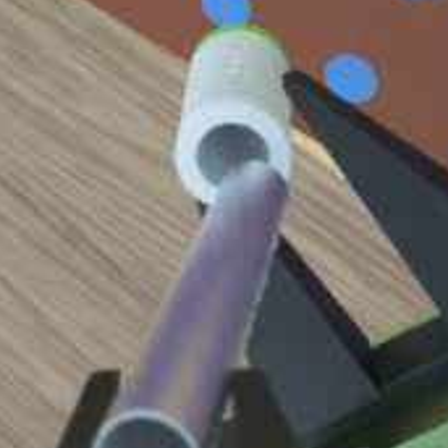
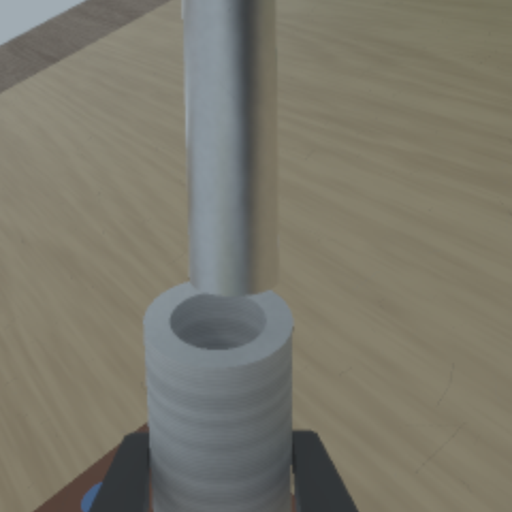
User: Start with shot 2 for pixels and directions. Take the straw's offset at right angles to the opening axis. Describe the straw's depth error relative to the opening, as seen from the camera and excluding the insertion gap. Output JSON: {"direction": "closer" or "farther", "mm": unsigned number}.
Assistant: {"direction": "closer", "mm": 3}
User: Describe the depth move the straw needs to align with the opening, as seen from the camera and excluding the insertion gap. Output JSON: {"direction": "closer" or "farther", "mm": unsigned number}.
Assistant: {"direction": "farther", "mm": 3}
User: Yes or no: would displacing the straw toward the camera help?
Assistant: No
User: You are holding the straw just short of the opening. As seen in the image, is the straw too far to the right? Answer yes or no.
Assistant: Yes
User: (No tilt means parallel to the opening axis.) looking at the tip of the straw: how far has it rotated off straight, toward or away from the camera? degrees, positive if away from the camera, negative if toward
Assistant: -11.6°
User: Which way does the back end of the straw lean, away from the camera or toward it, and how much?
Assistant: Away from the camera, 11.6 degrees.
